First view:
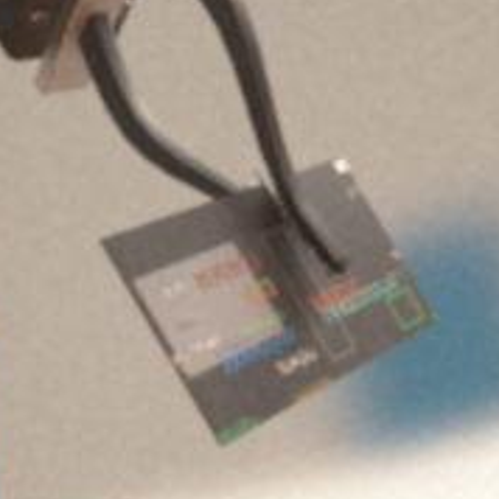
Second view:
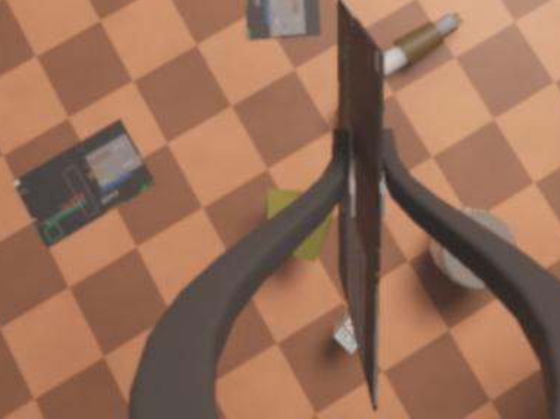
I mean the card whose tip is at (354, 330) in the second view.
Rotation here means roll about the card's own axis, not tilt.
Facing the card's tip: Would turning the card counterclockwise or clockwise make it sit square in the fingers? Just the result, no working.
counterclockwise
